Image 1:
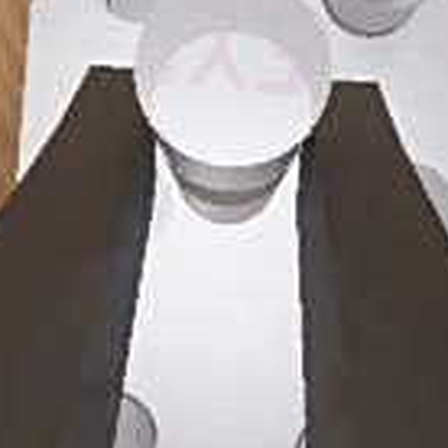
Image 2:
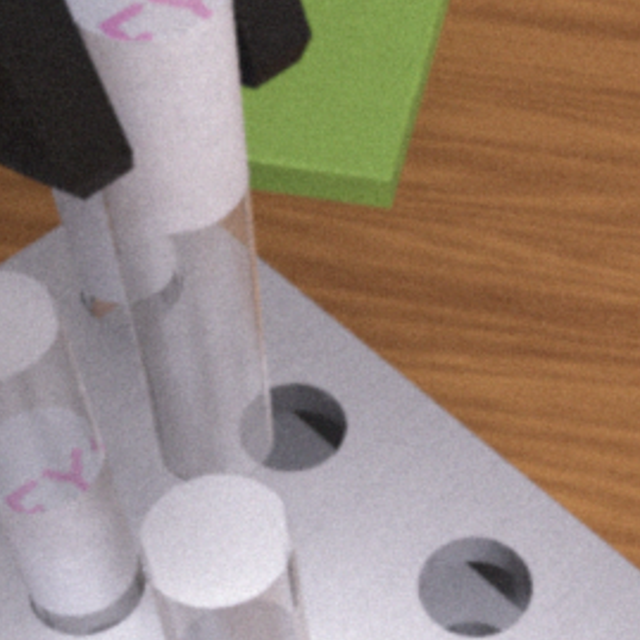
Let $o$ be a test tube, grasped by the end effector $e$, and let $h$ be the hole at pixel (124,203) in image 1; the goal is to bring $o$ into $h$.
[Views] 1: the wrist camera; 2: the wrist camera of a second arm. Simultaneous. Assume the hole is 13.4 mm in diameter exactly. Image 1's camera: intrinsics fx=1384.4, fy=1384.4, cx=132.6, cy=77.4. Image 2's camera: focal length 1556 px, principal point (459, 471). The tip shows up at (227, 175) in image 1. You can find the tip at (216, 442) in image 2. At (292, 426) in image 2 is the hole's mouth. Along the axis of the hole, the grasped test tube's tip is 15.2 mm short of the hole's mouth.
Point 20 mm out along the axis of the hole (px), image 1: (113, 202)
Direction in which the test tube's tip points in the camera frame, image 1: [0.06, 0.15, 0.99]
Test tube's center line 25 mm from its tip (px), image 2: (194, 303)
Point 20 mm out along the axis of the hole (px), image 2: (279, 324)
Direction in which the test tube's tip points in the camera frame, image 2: [-0.05, 0.52, 0.85]
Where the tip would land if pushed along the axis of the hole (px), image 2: (231, 514)
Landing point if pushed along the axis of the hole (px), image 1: (227, 178)
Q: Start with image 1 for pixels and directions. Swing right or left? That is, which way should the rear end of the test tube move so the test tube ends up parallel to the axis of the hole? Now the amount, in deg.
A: 0 deg
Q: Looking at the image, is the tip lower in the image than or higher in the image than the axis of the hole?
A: Higher
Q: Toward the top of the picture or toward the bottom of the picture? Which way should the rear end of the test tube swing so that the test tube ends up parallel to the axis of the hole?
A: Down
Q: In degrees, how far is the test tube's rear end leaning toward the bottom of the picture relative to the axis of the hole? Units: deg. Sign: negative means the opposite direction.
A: -3
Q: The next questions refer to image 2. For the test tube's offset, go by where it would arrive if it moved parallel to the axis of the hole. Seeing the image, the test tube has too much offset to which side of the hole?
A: The left
